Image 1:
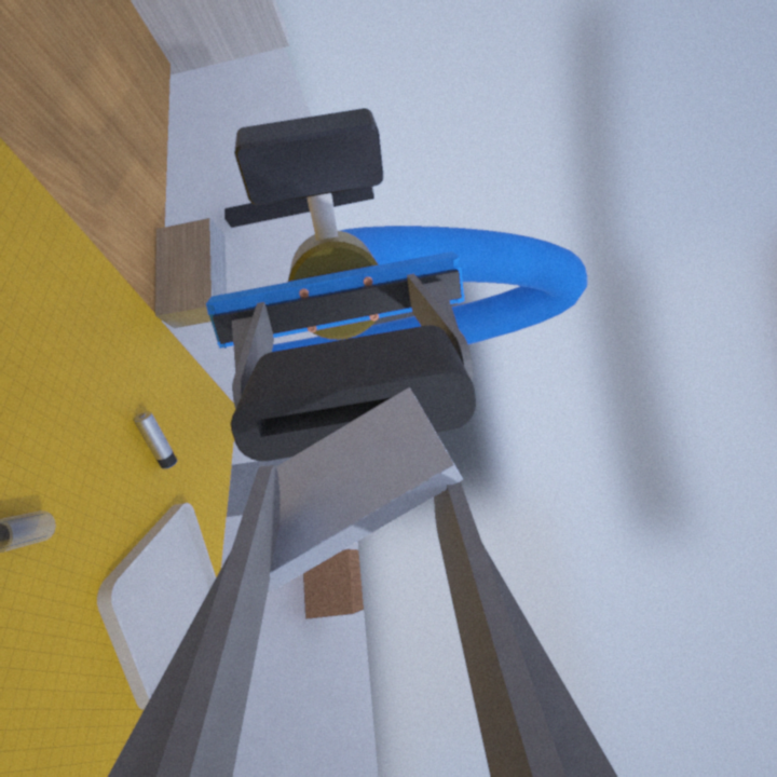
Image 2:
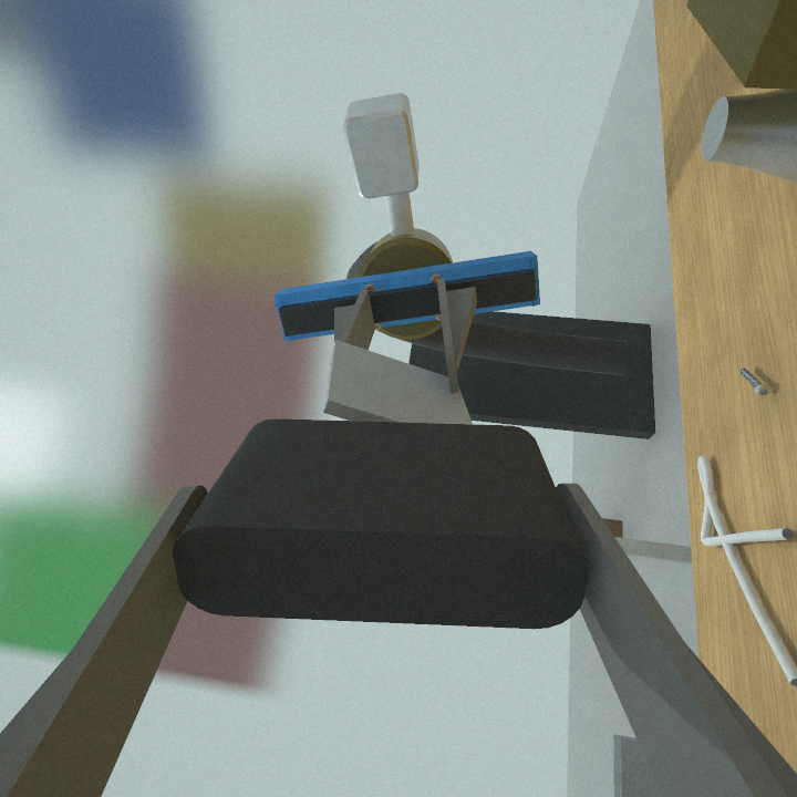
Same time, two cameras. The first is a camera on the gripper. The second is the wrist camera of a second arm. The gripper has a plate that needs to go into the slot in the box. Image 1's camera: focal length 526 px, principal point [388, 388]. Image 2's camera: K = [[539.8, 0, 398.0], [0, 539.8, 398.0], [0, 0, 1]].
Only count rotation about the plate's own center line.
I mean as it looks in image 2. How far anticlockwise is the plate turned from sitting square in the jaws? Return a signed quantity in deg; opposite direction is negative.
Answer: -30
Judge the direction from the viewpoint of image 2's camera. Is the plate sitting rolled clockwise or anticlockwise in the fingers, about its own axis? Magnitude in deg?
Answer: 30° clockwise
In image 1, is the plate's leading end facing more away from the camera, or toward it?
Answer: Away
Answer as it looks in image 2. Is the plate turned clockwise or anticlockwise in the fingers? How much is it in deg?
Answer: 30° clockwise
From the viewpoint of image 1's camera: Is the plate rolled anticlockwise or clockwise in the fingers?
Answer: Anticlockwise
